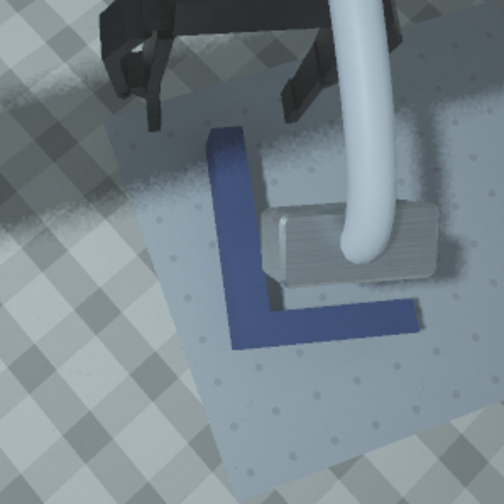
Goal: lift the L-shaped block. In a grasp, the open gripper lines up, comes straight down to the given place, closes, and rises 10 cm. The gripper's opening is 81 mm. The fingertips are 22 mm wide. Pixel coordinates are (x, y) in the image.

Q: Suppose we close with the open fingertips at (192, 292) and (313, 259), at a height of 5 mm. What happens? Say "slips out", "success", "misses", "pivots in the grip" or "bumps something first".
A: success
